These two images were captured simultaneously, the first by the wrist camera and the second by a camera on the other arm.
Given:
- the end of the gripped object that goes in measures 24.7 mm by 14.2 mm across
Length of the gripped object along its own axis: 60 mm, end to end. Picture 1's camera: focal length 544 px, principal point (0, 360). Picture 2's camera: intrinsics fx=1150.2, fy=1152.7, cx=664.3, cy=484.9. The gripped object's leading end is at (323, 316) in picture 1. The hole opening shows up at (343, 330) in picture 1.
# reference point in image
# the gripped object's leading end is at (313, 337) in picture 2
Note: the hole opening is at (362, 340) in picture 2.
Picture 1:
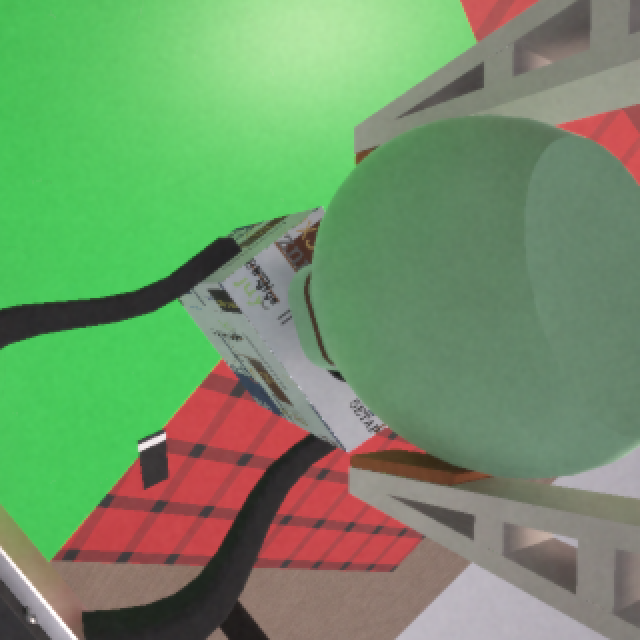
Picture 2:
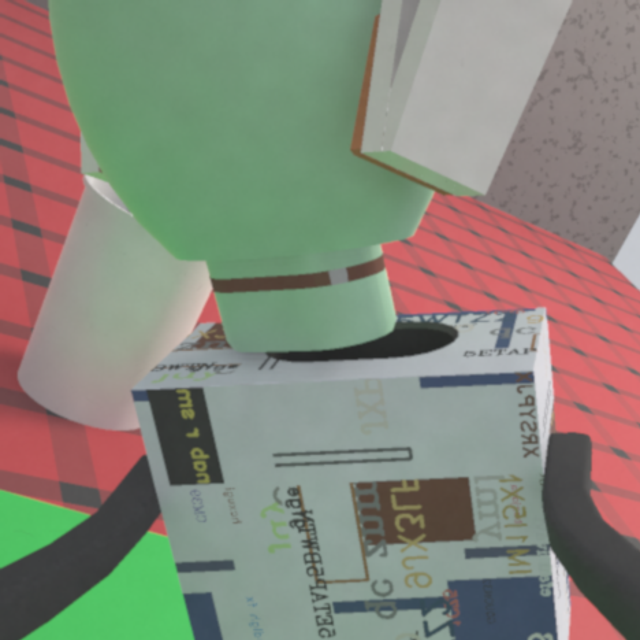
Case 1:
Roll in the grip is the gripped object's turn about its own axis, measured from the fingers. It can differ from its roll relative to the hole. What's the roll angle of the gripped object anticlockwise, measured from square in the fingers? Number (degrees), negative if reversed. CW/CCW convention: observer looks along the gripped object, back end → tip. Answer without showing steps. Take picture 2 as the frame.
16
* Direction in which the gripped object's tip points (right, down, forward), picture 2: [0.12, 0.92, 0.36]
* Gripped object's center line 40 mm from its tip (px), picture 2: (237, 25)
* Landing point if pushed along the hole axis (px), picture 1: (320, 316)
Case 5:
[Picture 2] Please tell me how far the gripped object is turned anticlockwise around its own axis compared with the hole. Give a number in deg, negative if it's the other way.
-22
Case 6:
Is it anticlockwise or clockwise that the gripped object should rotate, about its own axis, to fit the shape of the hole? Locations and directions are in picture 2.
Anticlockwise
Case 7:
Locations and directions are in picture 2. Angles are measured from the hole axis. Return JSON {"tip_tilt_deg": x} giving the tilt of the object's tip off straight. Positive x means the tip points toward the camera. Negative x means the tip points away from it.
{"tip_tilt_deg": 6}
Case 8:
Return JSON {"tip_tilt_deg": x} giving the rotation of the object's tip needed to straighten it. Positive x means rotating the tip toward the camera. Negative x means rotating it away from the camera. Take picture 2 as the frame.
{"tip_tilt_deg": -6}
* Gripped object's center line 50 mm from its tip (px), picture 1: (528, 295)
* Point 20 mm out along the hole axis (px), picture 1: (403, 339)
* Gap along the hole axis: 1.5 mm
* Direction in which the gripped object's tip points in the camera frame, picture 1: [0.04, -0.02, 1.00]
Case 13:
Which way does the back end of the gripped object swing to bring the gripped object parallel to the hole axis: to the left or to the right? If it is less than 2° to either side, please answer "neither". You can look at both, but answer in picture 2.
Right
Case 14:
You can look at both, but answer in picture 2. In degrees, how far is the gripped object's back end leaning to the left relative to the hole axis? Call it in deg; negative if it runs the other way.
4
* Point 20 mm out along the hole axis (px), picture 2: (339, 195)
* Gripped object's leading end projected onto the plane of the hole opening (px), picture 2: (315, 347)
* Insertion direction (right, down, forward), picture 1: [0.05, -0.14, 0.99]
